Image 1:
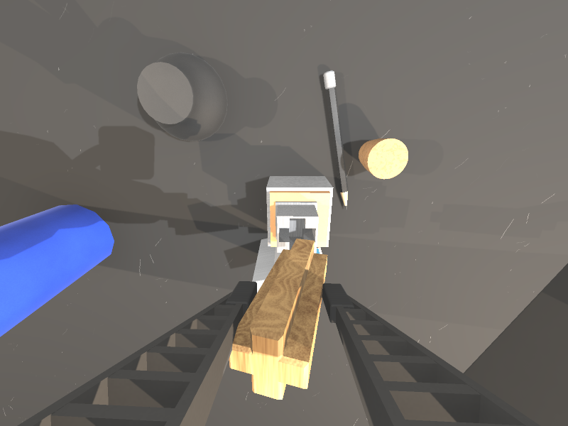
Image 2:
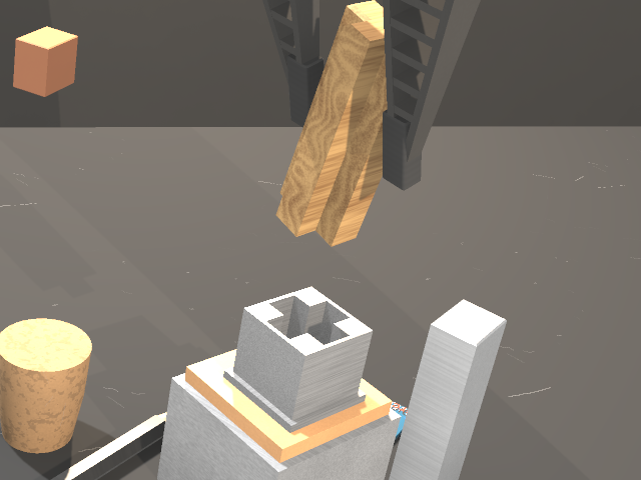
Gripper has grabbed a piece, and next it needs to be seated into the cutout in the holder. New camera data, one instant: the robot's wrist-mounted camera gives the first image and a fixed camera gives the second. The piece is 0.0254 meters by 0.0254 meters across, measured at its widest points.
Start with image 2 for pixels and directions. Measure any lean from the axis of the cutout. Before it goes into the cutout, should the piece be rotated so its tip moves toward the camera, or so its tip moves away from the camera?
It should be rotated so its tip moves toward the camera.
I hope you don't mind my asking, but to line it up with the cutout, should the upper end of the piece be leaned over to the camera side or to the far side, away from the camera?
Far side
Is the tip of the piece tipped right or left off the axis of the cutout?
left
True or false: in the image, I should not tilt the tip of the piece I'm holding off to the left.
True
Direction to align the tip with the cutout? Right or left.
right
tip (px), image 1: (304, 258)
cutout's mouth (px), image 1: (297, 235)
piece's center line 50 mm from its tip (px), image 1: (282, 320)
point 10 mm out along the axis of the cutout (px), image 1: (297, 241)
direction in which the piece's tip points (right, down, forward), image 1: [0.26, -0.28, 0.92]
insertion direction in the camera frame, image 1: [0.02, -0.36, 0.93]
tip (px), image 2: (316, 218)
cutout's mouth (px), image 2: (308, 319)
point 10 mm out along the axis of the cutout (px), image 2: (314, 292)
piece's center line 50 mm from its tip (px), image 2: (367, 86)
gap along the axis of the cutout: 36 mm
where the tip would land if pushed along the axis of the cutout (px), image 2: (296, 317)
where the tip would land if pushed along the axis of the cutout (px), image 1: (301, 231)
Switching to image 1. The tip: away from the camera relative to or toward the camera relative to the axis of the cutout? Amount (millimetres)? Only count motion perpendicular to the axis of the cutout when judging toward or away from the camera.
toward, 3 mm
